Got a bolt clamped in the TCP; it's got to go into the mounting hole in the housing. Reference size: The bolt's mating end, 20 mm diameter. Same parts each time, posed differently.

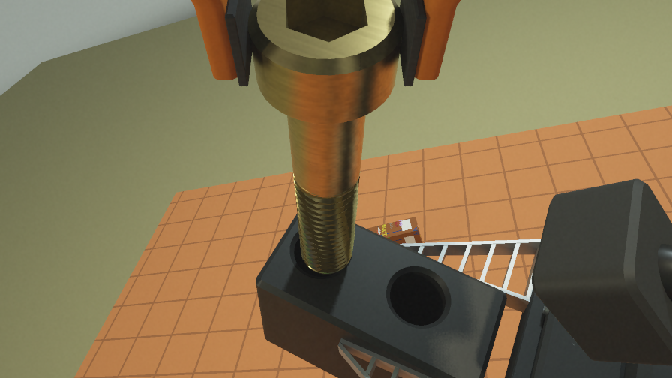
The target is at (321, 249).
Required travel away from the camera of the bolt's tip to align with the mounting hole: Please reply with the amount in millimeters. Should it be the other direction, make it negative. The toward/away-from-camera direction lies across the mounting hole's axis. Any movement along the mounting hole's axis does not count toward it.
1.8

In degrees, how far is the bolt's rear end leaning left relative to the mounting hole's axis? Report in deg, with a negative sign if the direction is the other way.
3

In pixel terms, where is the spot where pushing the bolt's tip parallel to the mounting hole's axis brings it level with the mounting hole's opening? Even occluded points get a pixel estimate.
(326, 254)

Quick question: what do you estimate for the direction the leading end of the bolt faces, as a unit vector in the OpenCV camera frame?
[-0.01, 0.54, 0.84]

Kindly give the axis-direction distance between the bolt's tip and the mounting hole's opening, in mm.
2.7 mm

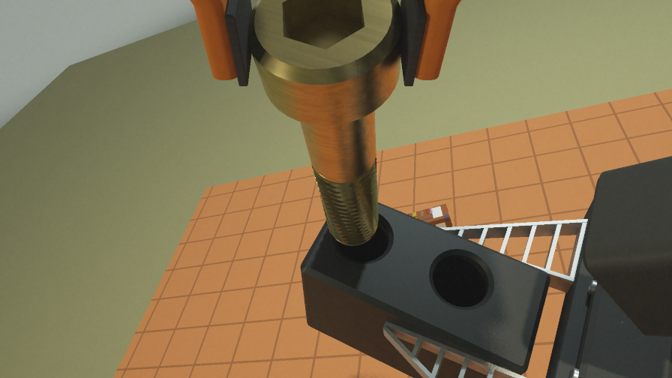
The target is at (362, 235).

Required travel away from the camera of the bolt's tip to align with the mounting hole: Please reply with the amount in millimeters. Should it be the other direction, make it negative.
-2.8

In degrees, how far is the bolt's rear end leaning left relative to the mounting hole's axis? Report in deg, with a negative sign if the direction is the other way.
5

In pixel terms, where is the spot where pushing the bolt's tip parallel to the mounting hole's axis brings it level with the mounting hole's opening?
(352, 228)

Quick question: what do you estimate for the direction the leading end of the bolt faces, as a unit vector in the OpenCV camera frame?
[0.09, 0.44, 0.89]

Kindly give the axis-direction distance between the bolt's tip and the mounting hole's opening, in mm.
3.8 mm

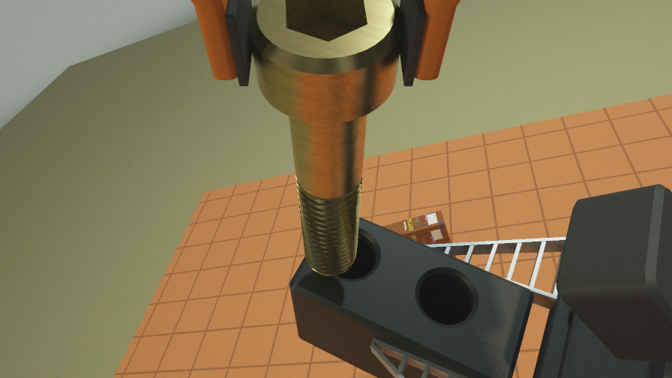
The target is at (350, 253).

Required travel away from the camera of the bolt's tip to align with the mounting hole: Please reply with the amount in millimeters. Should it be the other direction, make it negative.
5.3

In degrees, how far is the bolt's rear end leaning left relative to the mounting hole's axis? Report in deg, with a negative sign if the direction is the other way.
1

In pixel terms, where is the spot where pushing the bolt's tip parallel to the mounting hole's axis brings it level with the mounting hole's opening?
(330, 264)

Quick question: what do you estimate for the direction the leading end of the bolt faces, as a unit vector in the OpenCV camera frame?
[0.00, 0.55, 0.83]

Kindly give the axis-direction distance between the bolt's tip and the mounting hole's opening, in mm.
10.0 mm

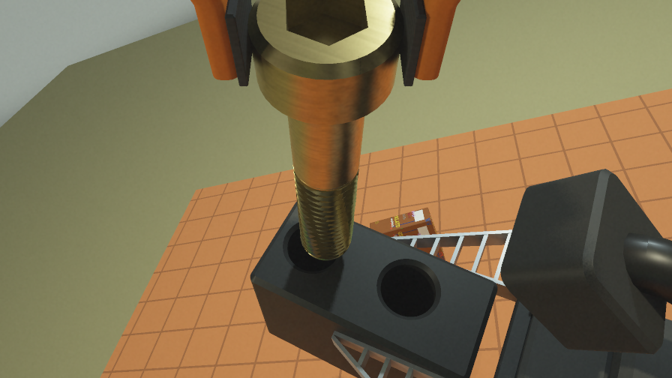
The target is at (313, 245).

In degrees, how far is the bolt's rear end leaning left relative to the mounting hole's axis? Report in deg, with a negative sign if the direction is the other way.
0

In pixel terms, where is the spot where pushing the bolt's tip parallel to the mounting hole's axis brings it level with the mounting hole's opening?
(326, 245)

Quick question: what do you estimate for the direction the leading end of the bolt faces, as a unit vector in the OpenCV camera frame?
[-0.02, 0.50, 0.87]

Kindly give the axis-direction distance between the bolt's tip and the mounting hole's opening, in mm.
6.3 mm

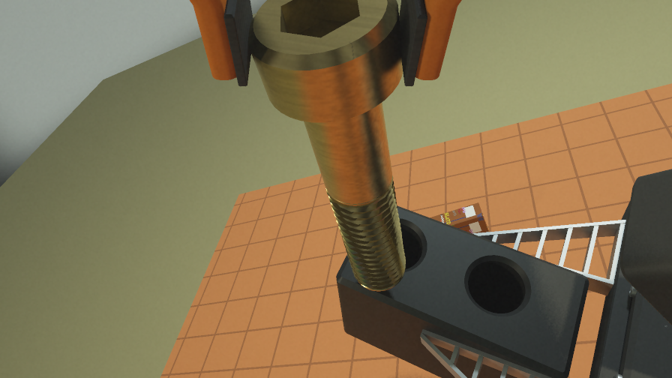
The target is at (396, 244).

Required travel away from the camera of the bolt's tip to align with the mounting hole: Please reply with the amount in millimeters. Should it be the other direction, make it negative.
14.6

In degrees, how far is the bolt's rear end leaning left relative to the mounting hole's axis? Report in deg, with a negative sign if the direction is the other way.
8

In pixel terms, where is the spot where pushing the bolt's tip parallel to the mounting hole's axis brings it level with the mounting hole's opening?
(379, 277)

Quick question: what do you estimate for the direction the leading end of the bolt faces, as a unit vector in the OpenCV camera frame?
[0.18, 0.60, 0.78]

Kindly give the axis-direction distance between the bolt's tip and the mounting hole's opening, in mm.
8.8 mm

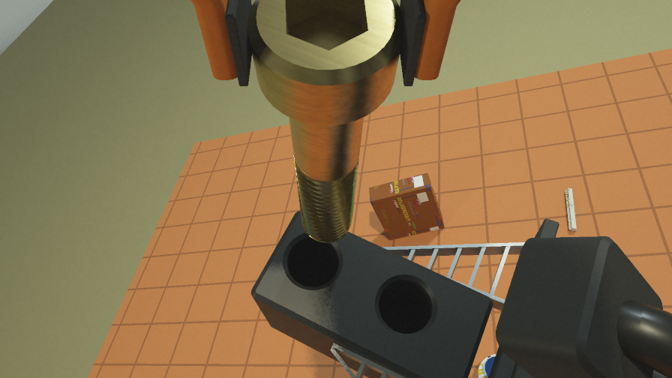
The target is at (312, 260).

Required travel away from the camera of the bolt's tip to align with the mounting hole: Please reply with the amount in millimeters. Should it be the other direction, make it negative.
-12.6

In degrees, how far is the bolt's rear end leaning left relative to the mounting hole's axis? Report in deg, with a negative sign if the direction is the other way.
0

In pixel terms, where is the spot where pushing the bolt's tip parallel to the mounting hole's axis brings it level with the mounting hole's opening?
(326, 230)

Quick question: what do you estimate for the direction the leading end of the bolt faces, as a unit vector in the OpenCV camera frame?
[-0.01, 0.43, 0.90]

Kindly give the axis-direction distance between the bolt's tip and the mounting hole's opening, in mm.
11.1 mm

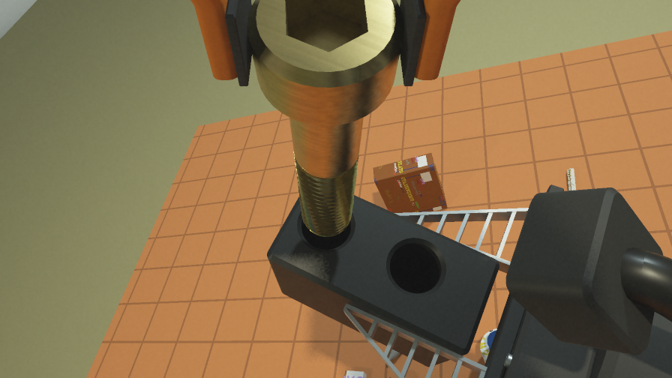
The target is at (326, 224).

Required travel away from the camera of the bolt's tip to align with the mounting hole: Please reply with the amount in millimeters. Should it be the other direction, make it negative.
0.1

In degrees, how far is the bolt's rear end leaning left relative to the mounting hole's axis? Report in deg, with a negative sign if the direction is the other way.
0

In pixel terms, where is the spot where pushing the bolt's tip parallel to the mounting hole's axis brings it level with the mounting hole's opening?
(326, 224)

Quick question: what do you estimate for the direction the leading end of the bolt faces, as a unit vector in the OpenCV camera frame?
[-0.01, 0.41, 0.91]

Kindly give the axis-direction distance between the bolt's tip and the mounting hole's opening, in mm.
11.7 mm

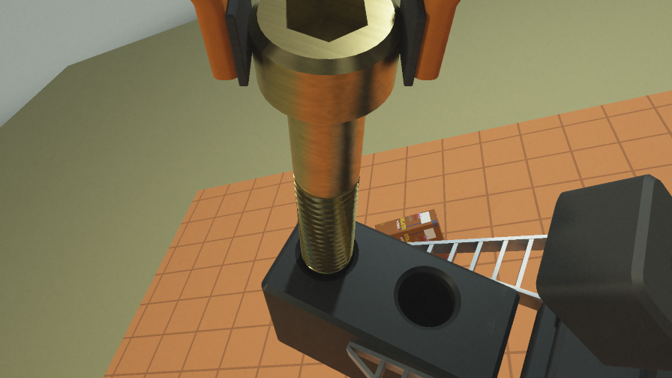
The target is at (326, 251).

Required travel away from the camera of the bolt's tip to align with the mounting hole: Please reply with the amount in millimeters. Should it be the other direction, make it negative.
0.0

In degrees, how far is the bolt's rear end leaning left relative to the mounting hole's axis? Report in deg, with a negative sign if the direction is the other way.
0

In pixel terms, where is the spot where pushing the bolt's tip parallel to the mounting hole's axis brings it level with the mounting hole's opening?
(326, 251)

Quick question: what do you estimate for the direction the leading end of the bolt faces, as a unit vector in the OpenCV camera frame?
[-0.01, 0.54, 0.84]

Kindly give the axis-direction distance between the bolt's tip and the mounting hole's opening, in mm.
0.1 mm
